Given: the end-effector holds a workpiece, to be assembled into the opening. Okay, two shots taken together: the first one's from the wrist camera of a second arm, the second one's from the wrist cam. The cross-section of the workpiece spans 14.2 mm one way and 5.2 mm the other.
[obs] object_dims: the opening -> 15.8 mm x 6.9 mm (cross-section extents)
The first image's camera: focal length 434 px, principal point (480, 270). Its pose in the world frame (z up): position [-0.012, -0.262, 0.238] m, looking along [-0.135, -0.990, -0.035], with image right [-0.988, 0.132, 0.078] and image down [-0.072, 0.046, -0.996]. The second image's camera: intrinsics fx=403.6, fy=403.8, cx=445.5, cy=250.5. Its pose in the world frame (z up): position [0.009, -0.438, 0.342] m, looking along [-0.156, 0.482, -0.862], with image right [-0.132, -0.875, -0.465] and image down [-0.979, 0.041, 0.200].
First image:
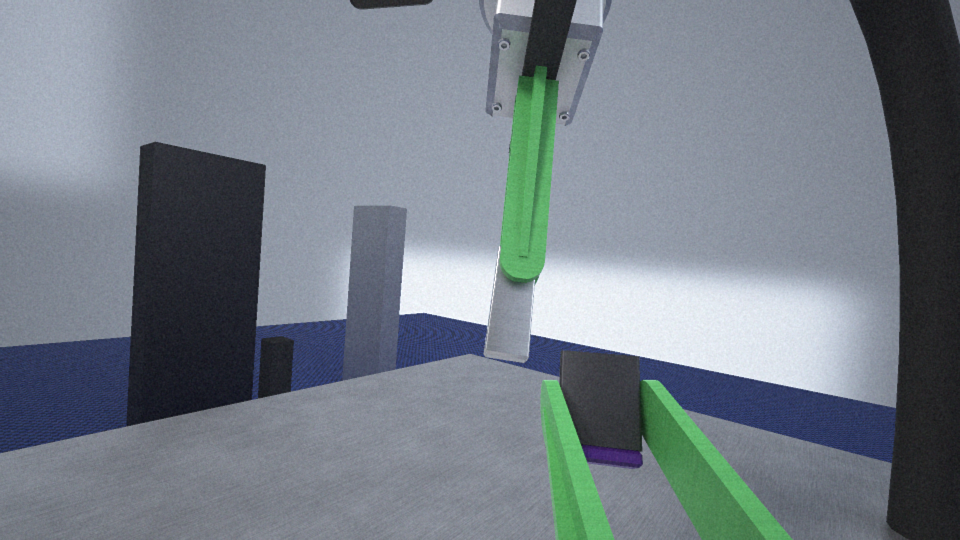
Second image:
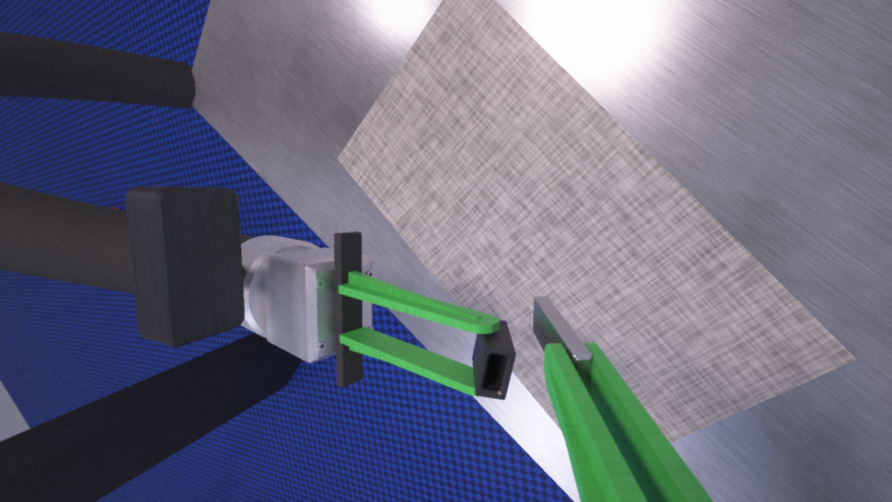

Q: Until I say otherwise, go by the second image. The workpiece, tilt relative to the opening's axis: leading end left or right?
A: Left
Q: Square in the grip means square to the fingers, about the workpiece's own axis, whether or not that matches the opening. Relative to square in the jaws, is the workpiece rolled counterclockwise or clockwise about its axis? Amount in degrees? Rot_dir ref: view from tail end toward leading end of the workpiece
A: 0°
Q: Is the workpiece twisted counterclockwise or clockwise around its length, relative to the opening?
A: Counterclockwise
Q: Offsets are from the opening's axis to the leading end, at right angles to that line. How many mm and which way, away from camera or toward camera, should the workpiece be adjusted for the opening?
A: 19.3 mm away from the camera.
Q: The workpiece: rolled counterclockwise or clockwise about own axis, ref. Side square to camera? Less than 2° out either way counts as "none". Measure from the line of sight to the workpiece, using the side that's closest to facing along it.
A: Clockwise
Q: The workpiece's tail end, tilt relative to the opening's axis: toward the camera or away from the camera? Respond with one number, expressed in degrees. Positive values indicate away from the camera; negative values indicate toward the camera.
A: 2
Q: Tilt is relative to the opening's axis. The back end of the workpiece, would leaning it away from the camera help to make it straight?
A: No
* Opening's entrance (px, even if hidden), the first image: (597, 358)
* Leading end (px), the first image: (505, 358)
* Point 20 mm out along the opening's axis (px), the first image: (598, 293)
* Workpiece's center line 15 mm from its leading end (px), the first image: (510, 315)
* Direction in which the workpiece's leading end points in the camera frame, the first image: [-0.13, 0.87, -0.48]
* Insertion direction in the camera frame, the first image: [-0.12, 0.90, -0.42]
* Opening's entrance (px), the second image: (495, 374)
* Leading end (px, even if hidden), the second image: (539, 313)
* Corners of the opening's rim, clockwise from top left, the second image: (490, 354), (508, 357), (500, 393), (482, 391)
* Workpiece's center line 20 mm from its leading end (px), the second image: (557, 341)
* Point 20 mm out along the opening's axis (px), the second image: (501, 408)
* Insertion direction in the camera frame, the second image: [0.02, -0.27, 0.96]
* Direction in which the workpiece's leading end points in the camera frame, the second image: [-0.05, -0.28, 0.96]
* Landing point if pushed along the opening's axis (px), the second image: (539, 312)
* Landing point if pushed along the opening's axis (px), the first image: (505, 359)
